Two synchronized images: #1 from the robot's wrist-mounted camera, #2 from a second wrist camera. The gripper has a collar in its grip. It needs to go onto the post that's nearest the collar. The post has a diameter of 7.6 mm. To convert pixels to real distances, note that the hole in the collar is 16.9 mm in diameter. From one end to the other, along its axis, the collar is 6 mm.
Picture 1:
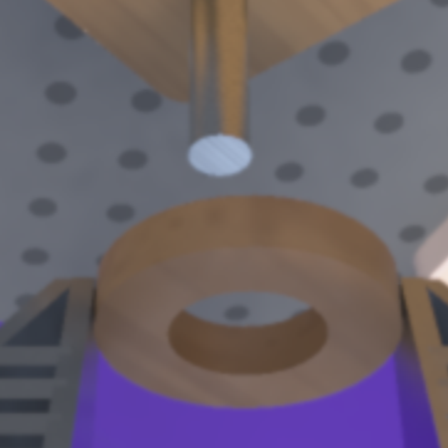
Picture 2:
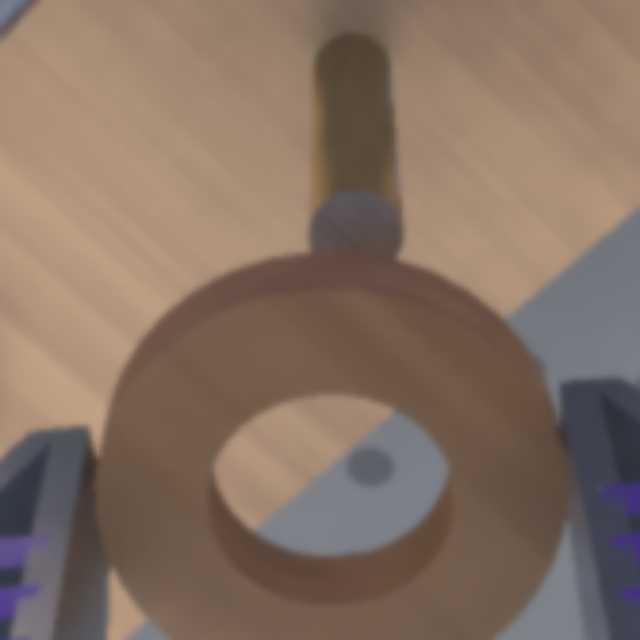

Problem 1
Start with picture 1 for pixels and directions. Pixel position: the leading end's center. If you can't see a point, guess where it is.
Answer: [246, 284]
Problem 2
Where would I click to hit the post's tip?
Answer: [219, 155]
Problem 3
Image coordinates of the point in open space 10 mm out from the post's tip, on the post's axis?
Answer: [220, 221]
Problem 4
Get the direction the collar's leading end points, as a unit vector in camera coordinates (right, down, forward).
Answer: [0.00, -0.83, 0.56]
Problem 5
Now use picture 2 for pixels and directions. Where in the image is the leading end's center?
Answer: [330, 456]
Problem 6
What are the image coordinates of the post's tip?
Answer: [356, 235]
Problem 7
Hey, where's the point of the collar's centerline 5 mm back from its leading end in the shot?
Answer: [330, 493]
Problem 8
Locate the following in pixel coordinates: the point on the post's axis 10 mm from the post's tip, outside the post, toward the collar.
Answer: [357, 289]
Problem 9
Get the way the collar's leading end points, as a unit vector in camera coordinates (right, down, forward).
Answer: [0.03, -0.48, 0.88]
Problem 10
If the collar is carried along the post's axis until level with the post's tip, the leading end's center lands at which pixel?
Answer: [331, 312]
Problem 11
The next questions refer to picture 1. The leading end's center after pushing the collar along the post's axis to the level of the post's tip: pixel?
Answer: [243, 120]
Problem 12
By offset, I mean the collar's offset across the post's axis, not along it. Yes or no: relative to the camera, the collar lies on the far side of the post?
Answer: No
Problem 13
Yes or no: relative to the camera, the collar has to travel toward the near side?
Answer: No
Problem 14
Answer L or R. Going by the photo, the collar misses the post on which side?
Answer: R
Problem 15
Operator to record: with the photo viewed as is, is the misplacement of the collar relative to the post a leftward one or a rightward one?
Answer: Rightward
